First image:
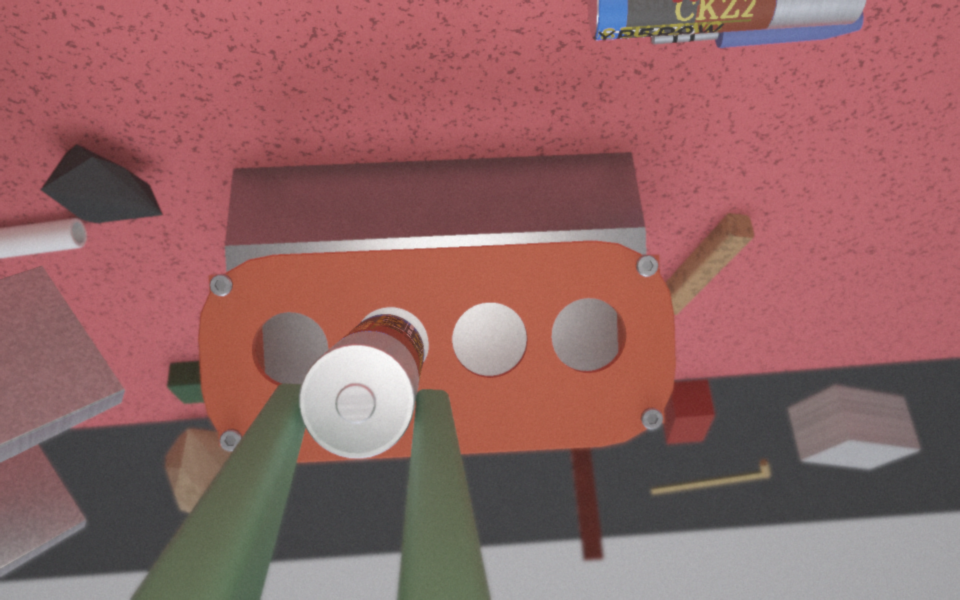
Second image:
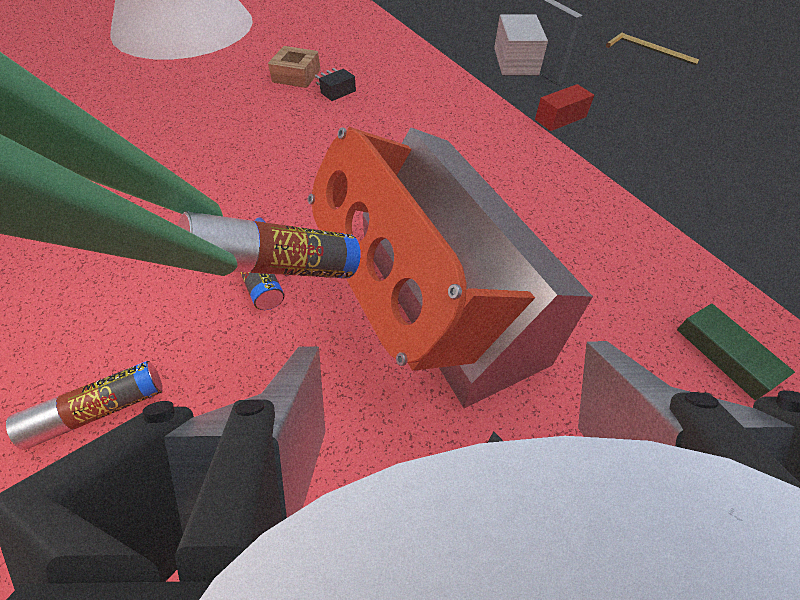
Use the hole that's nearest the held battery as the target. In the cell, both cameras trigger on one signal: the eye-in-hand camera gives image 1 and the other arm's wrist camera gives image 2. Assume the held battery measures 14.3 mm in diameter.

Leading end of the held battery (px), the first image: [385, 352]
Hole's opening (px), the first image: [390, 345]
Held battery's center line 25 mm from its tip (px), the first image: [373, 372]
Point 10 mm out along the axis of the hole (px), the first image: [386, 351]
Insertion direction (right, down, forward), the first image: [-0.03, -0.06, 1.00]
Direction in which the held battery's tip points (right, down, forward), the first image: [-0.04, -0.06, 1.00]
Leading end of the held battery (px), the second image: [348, 256]
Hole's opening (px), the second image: [379, 259]
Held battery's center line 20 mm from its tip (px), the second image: [291, 250]
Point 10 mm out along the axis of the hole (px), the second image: [355, 256]
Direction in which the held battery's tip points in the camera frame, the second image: [0.76, 0.02, 0.65]
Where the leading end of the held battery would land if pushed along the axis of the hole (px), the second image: [379, 259]
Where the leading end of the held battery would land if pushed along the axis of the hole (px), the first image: [390, 344]
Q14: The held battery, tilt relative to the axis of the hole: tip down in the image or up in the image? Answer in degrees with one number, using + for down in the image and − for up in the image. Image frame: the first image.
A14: 0
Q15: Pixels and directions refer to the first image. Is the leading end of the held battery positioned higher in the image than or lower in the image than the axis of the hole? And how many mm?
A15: 0.1 mm higher
